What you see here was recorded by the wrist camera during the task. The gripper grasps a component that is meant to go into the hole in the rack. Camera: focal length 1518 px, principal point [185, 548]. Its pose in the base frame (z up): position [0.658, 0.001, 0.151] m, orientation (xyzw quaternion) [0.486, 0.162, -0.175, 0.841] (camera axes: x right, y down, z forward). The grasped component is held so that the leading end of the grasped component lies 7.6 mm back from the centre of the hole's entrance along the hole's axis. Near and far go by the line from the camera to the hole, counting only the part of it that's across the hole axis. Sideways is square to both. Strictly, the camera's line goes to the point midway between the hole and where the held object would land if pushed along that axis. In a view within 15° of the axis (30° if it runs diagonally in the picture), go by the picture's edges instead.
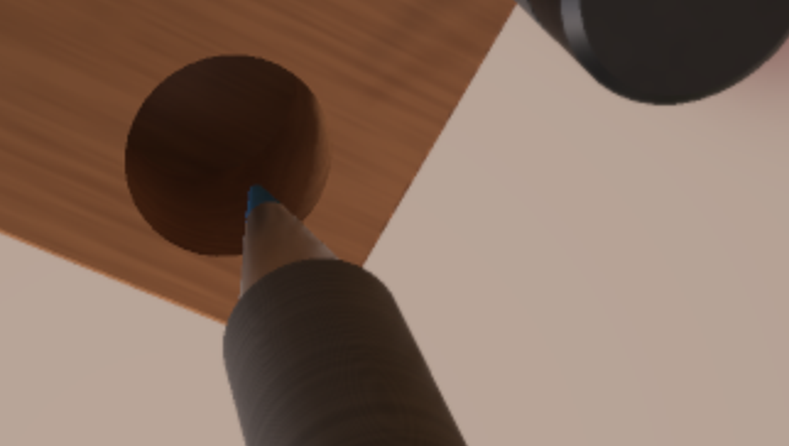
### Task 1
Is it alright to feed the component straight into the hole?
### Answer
Yes. It's lined up and straight, so push it straight in.
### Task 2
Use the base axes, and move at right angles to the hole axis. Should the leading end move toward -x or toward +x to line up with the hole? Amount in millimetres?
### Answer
-x, 3 mm
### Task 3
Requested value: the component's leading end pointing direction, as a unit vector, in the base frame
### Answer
[-0.26, -0.96, 0.00]
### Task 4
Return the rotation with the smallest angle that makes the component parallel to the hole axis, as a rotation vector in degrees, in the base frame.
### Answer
[0, 0, 0]
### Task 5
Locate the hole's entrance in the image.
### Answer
[228, 159]
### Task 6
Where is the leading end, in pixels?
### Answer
[256, 191]
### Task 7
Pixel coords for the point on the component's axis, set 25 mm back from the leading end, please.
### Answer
[289, 280]
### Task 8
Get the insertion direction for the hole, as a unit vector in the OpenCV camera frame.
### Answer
[-0.10, -0.57, 0.82]
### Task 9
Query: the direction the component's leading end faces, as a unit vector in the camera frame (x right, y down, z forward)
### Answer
[-0.10, -0.57, 0.81]
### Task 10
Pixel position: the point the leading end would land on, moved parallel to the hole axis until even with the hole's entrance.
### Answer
[247, 168]
